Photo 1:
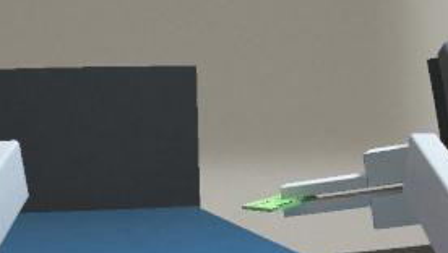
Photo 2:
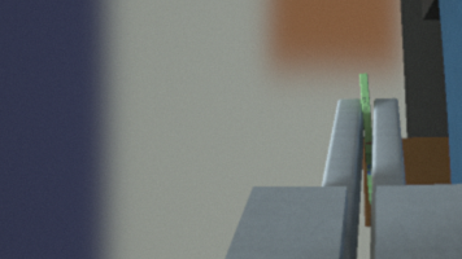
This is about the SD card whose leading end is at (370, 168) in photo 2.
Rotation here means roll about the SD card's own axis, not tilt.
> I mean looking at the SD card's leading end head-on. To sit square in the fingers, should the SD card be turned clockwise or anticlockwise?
Anticlockwise
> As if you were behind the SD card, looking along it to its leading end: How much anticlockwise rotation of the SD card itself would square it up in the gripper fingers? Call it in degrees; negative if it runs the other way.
-4.1
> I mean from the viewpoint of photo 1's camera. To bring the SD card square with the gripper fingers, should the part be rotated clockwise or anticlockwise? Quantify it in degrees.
Anticlockwise, 4.1°
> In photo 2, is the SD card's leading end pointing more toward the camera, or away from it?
Away
